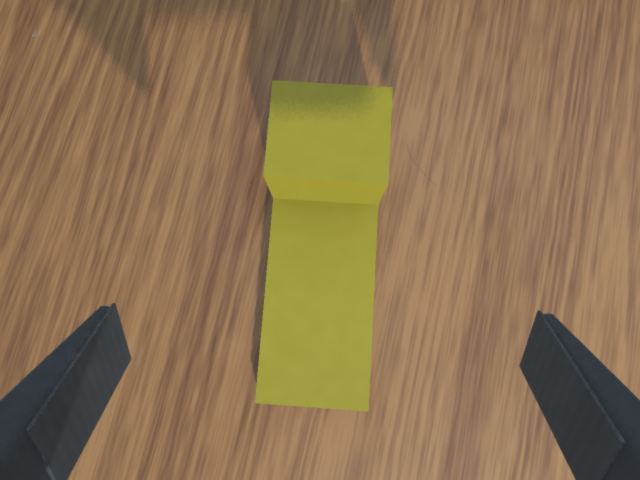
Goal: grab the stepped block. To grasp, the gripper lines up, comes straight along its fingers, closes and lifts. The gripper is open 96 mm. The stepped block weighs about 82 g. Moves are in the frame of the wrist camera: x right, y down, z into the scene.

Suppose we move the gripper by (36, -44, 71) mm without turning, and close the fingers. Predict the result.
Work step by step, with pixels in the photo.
Open fingertips: (291, 184) and (533, 187)
Their height above the table: 11 mm
Way in: a finger hits the stepped block at (286, 183).
Answer: A finger hits the stepped block on the way in.

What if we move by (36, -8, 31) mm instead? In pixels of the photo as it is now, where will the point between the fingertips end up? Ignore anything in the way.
(440, 286)

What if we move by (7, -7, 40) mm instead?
(345, 286)

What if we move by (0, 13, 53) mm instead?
(323, 338)

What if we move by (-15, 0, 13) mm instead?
(266, 325)
